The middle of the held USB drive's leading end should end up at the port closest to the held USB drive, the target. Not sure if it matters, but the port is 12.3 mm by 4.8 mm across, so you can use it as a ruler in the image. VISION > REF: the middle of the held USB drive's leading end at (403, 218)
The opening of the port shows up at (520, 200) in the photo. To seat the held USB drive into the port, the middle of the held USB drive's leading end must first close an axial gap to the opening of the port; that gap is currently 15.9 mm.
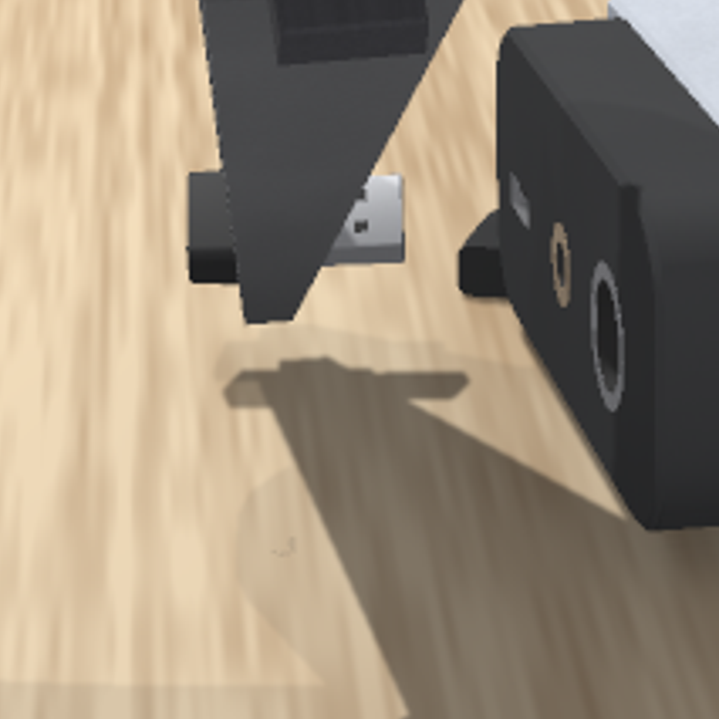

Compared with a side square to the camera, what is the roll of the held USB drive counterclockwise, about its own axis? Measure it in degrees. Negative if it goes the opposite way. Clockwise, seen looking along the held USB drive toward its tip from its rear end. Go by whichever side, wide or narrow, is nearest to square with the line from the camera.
+36
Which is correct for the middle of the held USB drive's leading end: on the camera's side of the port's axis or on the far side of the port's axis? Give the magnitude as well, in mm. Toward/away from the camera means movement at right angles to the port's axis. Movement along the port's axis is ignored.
Unclear from this view: probably between 5.0 mm to the camera's side and 6.0 mm to the far side. I'd look again from closer, or from another side.
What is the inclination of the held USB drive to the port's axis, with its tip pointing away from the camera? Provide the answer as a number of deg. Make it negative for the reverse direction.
-10
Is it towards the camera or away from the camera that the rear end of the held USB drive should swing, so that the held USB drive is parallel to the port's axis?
towards
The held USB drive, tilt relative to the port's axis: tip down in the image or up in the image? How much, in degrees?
down, 2°
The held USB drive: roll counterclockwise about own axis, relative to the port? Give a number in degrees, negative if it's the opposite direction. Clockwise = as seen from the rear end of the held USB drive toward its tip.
-36
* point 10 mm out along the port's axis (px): (446, 206)
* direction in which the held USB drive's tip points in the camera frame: [0.98, -0.03, -0.20]
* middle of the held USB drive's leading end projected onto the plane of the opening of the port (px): (520, 208)
